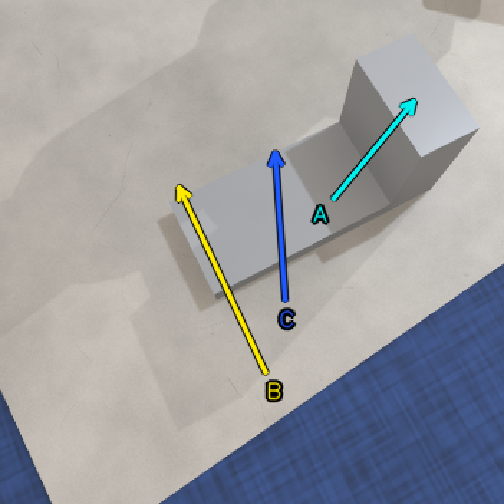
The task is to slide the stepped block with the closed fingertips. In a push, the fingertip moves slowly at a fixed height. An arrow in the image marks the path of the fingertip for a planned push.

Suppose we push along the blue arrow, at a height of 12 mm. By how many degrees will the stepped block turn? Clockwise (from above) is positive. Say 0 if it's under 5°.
54
